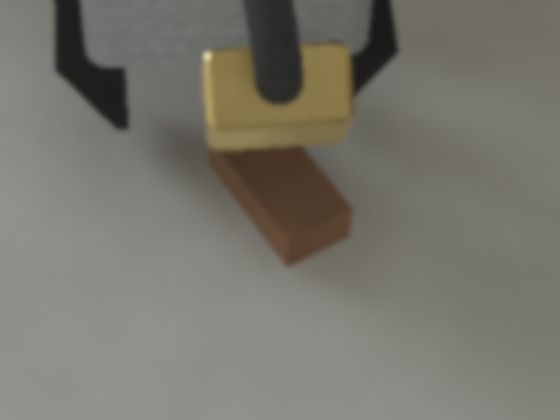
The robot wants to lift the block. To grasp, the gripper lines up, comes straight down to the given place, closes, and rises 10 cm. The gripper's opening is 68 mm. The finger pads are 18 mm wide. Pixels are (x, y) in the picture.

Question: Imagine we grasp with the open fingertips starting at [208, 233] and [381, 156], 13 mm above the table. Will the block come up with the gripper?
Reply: Yes.
